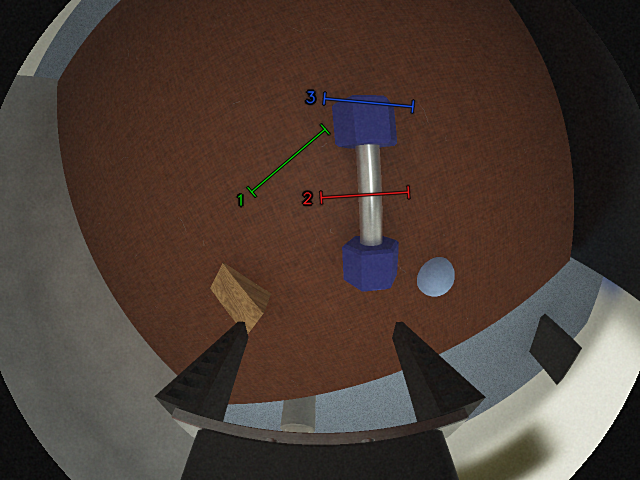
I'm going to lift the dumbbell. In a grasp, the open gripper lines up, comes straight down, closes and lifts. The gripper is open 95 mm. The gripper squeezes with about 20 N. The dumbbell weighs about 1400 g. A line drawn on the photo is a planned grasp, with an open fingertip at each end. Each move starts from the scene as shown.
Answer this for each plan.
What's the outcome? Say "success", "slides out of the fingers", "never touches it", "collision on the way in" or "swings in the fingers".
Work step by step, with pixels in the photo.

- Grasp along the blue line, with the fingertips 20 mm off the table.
Open fingertips: (324, 98) and (412, 106)
Way in: clear.
The fingers overlap it by 34 mm from their tips.
They meet a corner or a slope.
That's too steep for friction to hold.
Answer: slides out of the fingers

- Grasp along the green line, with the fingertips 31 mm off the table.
Open fingertips: (251, 191) and (325, 129)
Way in: clear.
Between the pads: nothing. They close 46 mm to the side of it.
Answer: never touches it
